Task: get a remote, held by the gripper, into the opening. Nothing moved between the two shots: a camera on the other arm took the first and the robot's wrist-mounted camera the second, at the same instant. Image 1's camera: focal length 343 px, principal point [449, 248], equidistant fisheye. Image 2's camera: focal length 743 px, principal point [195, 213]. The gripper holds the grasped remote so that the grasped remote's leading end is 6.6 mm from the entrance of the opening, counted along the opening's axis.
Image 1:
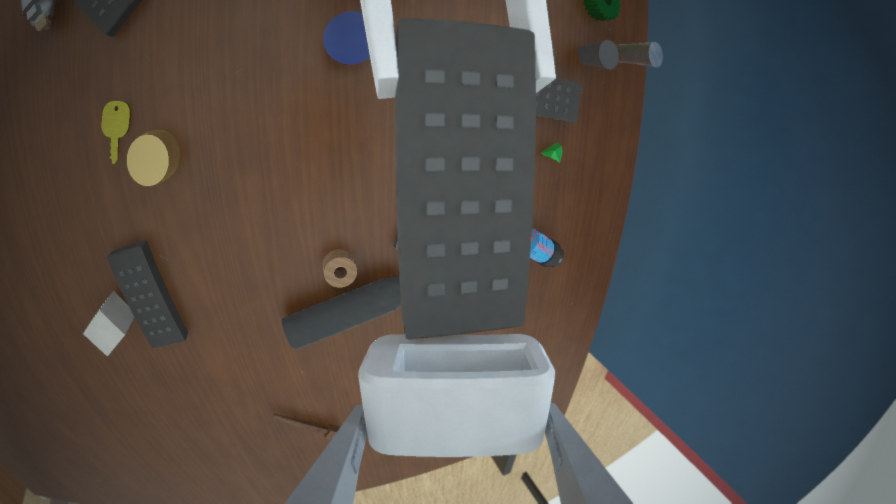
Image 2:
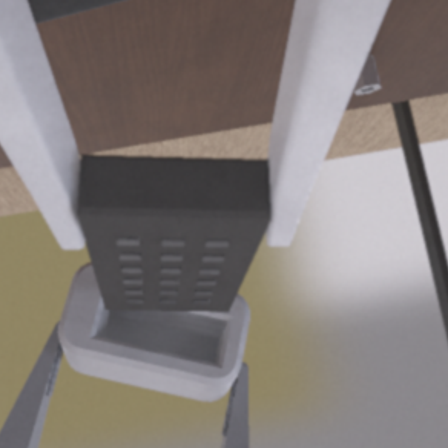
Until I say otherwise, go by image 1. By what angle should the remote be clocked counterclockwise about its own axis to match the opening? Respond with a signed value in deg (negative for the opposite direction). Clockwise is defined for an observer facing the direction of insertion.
-12

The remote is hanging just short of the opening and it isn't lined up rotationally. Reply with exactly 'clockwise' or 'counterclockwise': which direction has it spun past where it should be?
counterclockwise

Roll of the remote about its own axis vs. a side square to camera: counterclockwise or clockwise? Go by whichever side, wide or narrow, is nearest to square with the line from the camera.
counterclockwise

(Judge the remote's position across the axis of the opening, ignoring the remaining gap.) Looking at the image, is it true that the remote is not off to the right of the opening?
Yes

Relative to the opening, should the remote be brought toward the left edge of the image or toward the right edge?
It should be brought toward the right edge.

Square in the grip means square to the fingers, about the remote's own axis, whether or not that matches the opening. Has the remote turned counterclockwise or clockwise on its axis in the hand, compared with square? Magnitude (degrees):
clockwise, 1 deg

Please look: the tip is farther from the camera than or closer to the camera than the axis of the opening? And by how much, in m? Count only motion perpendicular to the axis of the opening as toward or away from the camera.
farther, 0.0099 m

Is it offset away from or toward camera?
Away

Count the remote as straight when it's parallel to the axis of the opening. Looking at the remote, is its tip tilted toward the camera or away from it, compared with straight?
away

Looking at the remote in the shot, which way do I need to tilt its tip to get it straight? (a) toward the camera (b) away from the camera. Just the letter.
a

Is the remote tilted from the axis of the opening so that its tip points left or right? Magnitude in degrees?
0 deg
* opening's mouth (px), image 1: [464, 357]
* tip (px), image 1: [462, 325]
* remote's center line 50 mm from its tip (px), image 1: [464, 173]
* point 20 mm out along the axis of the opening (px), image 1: [466, 298]
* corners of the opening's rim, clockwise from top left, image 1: [403, 346], [523, 345], [532, 367], [397, 368]
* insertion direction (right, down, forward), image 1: [0.00, 0.98, 0.20]
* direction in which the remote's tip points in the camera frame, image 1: [0.00, 0.96, 0.28]
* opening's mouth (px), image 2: [161, 326]
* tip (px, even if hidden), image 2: [167, 291]
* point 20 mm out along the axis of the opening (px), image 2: [163, 309]
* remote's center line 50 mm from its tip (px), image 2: [170, 247]
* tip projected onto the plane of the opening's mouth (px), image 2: [166, 297]
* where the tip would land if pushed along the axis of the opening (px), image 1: [462, 343]
